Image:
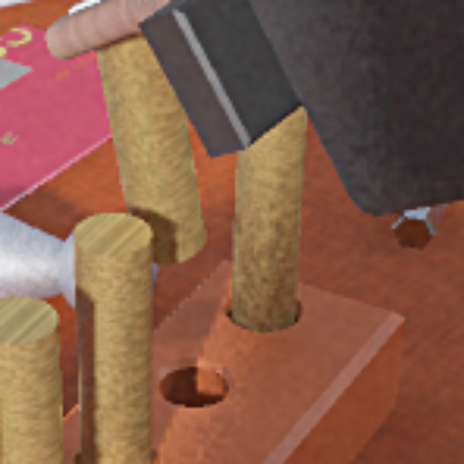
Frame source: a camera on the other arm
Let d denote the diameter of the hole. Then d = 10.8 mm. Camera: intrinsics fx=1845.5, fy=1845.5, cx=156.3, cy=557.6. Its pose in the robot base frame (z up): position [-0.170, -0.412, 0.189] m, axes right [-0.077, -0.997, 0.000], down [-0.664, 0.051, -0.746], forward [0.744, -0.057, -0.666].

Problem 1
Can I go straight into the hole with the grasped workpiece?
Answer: No. Tilt the grasped workpiece's rear end 8 deg to the right and 4 deg away from the viewer, pivoting on its tip. Move the grasped workpiece 4 mm to the right and 2 mm away from the viewer. Then push it straight in.

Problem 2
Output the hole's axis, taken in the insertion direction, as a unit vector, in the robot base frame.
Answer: [0.00, 0.00, -1.00]

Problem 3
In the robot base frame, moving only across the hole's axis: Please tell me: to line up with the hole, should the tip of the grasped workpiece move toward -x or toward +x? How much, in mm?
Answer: +x, 2 mm

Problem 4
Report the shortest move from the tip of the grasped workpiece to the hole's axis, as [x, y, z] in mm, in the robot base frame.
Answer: [2.0, -4.0, 0.0]

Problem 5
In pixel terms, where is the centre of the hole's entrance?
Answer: [194, 382]

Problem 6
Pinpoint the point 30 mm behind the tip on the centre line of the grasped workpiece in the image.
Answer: [137, 58]

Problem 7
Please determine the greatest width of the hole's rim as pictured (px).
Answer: 69 px

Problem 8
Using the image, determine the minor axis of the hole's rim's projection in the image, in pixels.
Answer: 41 px

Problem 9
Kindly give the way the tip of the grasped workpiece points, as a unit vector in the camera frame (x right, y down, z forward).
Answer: [0.15, 0.69, 0.71]

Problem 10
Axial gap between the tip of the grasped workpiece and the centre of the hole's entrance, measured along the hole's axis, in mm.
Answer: 27 mm

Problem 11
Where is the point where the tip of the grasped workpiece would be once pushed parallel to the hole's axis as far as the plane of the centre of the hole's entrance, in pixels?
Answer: [169, 391]
